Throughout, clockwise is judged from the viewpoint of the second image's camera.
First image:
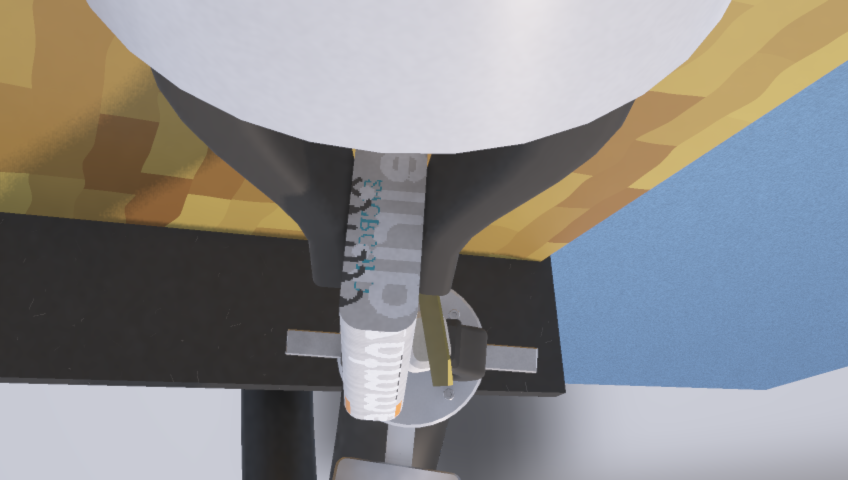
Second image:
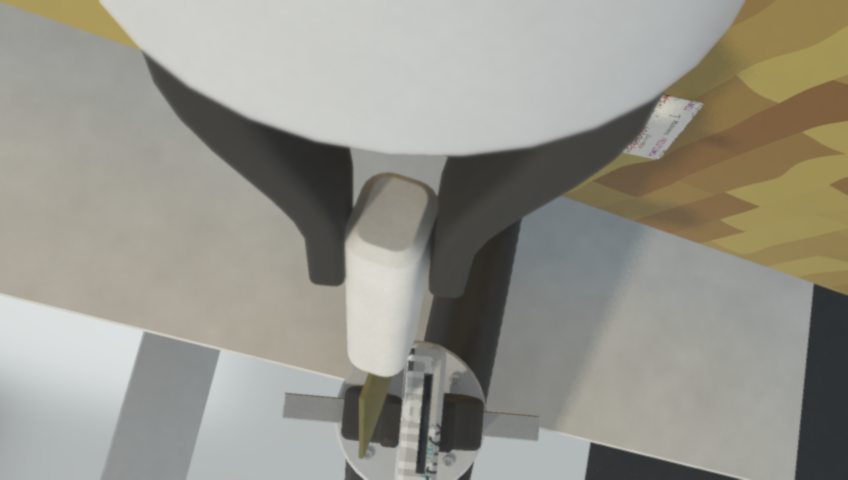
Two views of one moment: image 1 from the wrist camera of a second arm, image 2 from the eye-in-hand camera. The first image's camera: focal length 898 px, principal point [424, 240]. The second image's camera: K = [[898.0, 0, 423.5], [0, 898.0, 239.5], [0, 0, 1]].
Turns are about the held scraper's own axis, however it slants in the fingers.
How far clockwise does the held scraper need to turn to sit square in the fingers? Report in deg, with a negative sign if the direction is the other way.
-14
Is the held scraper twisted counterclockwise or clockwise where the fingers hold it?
clockwise
